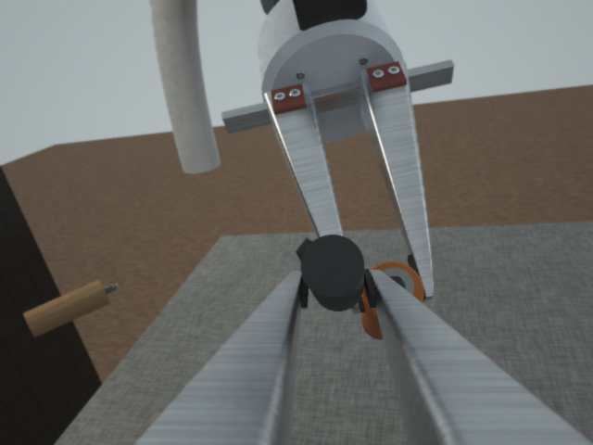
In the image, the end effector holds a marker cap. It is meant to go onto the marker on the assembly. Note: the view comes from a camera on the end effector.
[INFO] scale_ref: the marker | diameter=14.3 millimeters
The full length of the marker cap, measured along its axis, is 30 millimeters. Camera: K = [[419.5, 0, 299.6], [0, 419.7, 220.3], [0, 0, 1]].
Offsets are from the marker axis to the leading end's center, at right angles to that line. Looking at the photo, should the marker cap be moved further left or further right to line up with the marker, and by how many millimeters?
Further right, 19.2 mm
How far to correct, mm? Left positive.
-19.2 mm
